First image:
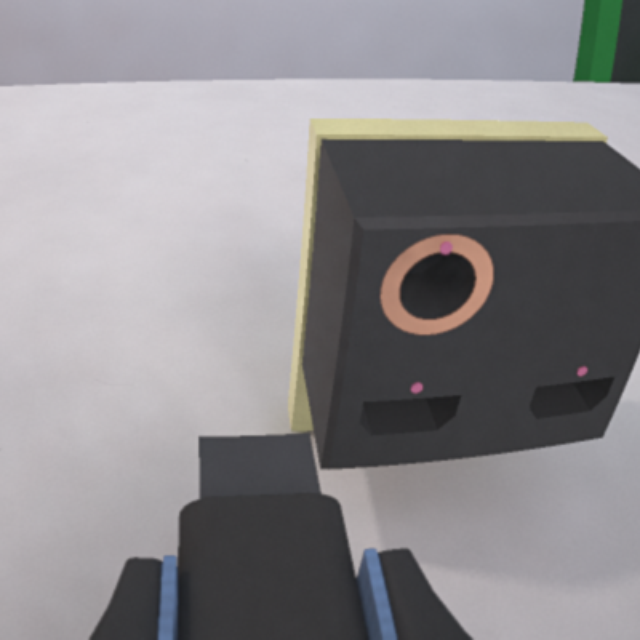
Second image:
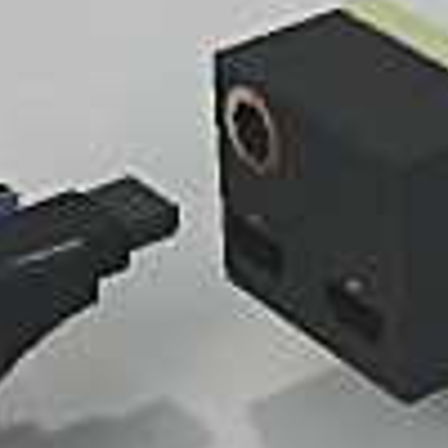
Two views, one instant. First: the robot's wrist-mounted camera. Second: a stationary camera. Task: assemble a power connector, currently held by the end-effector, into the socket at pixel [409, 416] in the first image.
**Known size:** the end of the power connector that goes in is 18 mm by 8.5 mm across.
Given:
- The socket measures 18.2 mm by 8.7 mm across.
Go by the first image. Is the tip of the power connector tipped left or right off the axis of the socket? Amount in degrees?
Left, 1°
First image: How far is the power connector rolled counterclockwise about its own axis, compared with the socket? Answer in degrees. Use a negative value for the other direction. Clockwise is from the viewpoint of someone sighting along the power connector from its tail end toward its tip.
0
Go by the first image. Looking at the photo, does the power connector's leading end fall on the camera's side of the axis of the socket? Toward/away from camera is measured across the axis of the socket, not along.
Yes
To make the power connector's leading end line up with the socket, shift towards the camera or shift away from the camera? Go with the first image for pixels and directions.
Away
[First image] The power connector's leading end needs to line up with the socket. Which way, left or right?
Right
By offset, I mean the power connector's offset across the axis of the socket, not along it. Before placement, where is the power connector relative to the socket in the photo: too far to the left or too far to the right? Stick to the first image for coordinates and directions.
It's too far to the left.
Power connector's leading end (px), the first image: (253, 451)
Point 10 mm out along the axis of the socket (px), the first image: (422, 456)
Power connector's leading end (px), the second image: (156, 207)
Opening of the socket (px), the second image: (258, 249)
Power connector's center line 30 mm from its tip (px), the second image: (37, 252)
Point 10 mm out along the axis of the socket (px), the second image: (218, 265)
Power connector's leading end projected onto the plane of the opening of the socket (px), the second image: (182, 196)
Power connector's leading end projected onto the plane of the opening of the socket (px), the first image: (251, 423)
